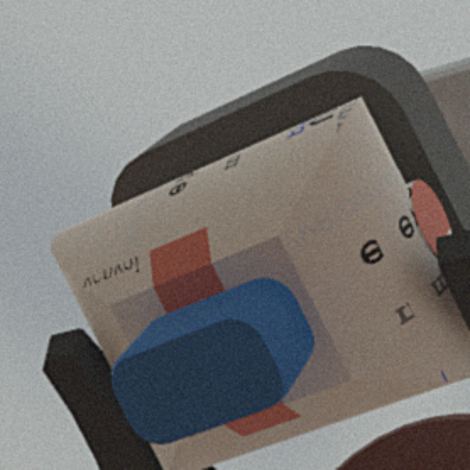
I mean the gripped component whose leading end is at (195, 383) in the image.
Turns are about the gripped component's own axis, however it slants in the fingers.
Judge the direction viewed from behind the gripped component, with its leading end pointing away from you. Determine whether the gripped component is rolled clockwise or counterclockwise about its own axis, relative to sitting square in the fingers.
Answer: clockwise
